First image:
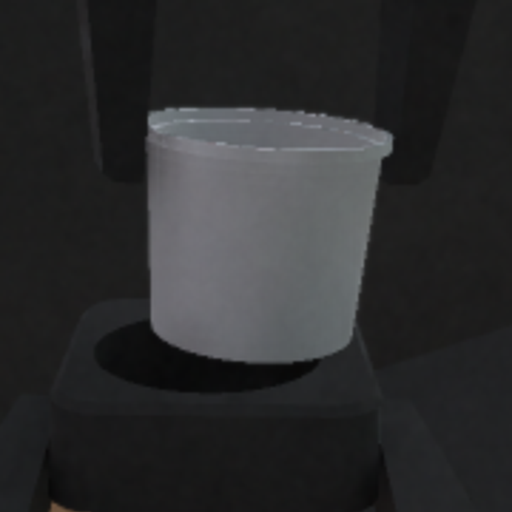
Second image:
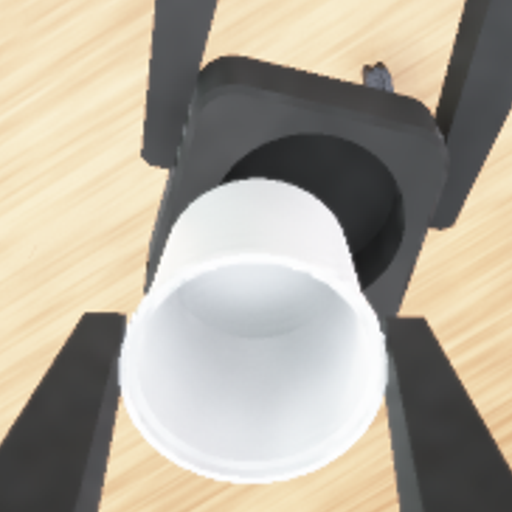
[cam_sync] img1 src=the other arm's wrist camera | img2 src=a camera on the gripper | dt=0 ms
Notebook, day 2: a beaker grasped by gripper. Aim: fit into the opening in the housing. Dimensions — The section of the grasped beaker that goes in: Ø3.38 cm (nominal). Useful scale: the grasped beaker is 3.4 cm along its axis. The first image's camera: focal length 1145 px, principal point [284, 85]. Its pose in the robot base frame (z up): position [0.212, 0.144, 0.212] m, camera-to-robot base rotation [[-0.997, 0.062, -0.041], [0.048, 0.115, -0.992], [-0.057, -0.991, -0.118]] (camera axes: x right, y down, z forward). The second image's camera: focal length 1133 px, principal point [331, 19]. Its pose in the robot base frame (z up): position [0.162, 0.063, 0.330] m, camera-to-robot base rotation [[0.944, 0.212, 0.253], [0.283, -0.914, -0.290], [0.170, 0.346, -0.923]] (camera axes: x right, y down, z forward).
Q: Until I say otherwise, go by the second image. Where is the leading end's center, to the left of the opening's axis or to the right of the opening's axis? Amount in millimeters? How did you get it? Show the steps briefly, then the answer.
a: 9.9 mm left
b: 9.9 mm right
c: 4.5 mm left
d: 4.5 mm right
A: Leading end at [257, 261], opening at [307, 223]
Gap along the axis ≈ 0.8 mm
Pushed straight in, it lands at [257, 259]
Its miss has a component of 53.7 px to the left
Scale that way ≈ 5.4 px/mm
Offset = 53.7 / 5.4 = 9.9 mm
So: a
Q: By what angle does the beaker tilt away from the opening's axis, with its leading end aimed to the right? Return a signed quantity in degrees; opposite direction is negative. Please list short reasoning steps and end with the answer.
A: Leading end at [257, 261]
30 mm back along its center line: [254, 357]
If it were straight, that would be at [261, 359]
The difference has a component of 6.6 px to the left
At about 6.25 px/mm, that's 6.6 / 6.25 = 1.1 mm
Its rear end leans asin(1.1 / 30) = 2° that way, so its leading end points to the right
So: 2
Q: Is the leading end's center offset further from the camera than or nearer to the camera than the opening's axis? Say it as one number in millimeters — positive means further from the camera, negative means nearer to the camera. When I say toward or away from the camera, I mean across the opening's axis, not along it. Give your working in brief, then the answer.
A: The second image: leading end at [257, 261], opening at [307, 223]
The first image: leading end at [251, 326], opening at [208, 349]
Let g be the gap along the axis, d the offset away from the second image's camera, and s the offset to the right in the second image
s ≈ -9.9 mm
In the second image it looks 5.6 mm out along the axis: 0.49 g + 0.87 d + 0.04 s = 5.6
In the first image it looks 3.9 mm out along the axis: 0.94 g + 0.32 d - 0.11 s = 3.9
Solving: g = 0.8 mm, d = 6.4 mm
So: 6.4
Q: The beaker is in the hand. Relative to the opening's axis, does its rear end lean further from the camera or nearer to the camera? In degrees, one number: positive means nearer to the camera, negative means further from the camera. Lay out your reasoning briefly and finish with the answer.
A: Leading end at [257, 261]
30 mm back along its center line: [254, 357]
If it were straight, that would be at [261, 359]
The difference has a component of 2.7 px nearer to the camera
At about 5.28 px/mm, that's 2.7 / 5.28 = 0.5 mm
Its rear end leans asin(0.5 / 30) = 1° that way, so its leading end points further from the camera
So: 1
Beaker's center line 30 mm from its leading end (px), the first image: [264, 151]
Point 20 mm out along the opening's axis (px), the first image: [211, 227]
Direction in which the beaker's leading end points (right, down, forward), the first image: [-0.07, 0.99, 0.12]
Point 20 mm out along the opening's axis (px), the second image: [315, 282]
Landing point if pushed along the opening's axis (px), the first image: [251, 331]
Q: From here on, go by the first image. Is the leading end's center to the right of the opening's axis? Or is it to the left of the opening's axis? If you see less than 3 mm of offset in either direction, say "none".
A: Right
